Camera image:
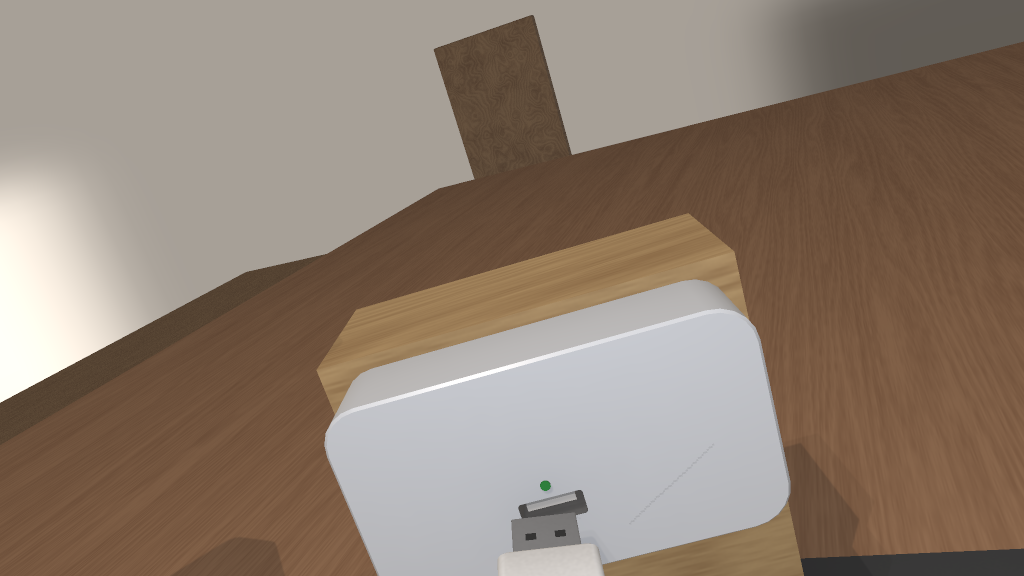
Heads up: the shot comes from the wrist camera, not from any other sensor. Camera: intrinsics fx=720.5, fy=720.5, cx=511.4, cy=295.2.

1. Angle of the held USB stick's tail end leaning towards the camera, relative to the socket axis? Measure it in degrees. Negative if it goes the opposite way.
-2
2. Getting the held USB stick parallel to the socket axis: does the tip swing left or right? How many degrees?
Right, 2°
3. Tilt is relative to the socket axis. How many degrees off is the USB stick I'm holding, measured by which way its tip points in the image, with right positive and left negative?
-2°
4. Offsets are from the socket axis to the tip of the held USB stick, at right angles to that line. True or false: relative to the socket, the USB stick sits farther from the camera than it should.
True
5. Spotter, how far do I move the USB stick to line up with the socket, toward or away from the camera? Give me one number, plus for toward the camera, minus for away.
+1.2 mm
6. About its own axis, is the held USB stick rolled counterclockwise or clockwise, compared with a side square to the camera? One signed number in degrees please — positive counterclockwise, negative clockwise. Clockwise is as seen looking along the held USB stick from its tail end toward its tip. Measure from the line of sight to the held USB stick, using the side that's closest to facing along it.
-1
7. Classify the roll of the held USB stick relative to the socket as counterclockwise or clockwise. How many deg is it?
Clockwise, 11°
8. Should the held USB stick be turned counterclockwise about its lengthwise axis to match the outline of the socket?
Yes
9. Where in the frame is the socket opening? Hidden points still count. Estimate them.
[553, 508]
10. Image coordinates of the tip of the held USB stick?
[544, 525]
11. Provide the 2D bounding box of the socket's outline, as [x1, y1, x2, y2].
[517, 489, 588, 528]
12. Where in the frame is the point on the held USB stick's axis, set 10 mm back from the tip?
[548, 561]
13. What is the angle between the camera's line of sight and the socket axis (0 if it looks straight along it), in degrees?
34°
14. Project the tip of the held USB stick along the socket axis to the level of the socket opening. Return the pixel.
[543, 515]
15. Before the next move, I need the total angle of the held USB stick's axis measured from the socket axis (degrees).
3°
